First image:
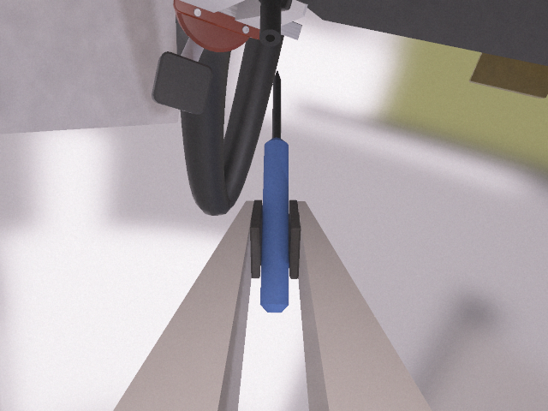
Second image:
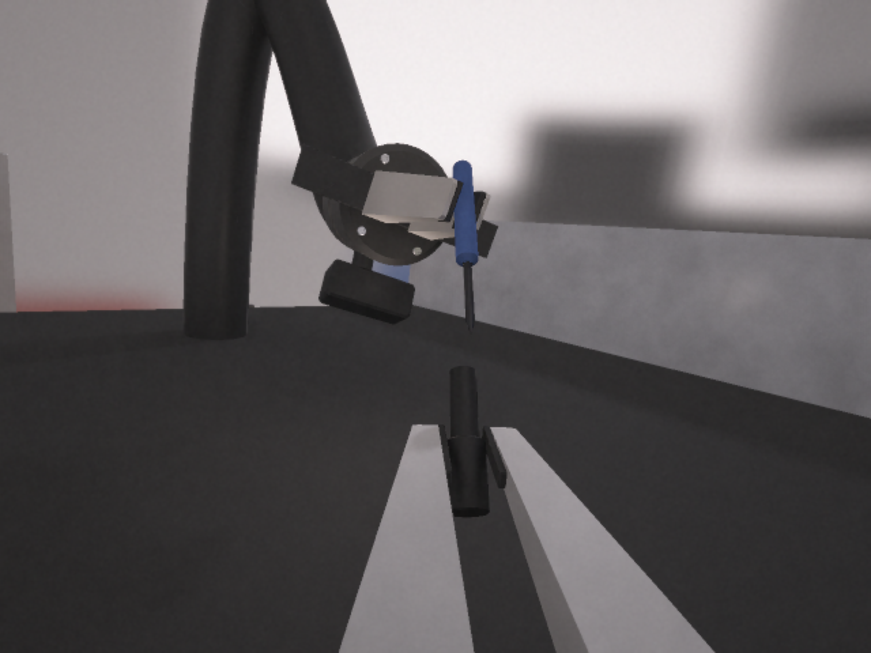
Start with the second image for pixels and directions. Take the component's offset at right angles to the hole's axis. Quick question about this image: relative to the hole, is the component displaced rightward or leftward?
It's displaced rightward.
